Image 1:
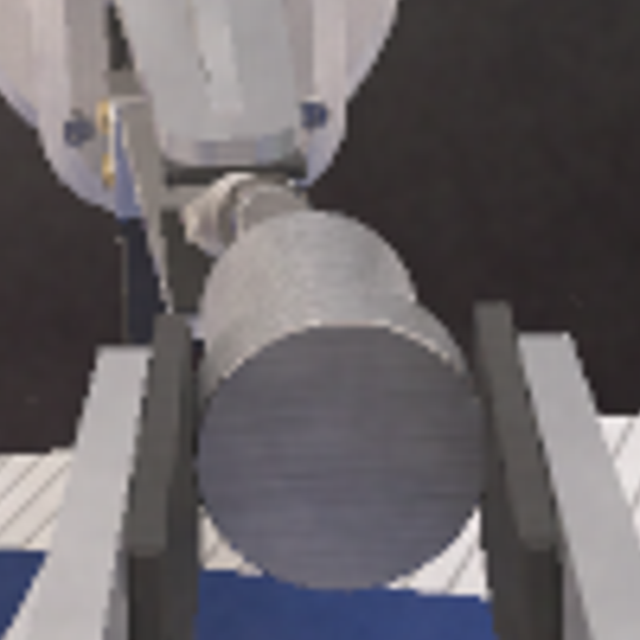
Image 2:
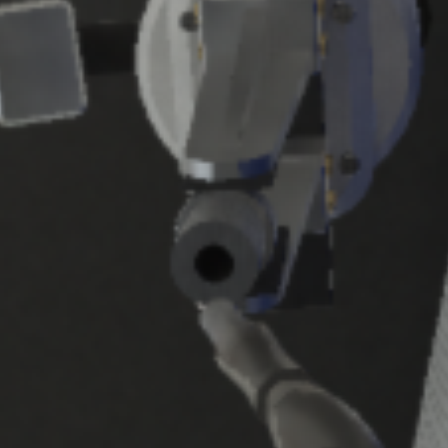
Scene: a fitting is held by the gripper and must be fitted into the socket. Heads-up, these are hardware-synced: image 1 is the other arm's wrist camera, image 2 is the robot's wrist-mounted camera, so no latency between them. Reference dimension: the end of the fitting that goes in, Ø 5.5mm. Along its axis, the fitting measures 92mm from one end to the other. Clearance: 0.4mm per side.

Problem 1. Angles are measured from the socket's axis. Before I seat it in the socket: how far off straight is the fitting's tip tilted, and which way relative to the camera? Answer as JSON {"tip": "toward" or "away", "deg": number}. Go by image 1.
{"tip": "toward", "deg": 18}
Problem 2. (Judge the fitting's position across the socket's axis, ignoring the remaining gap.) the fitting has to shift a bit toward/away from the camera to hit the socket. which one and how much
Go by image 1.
toward, 4 mm
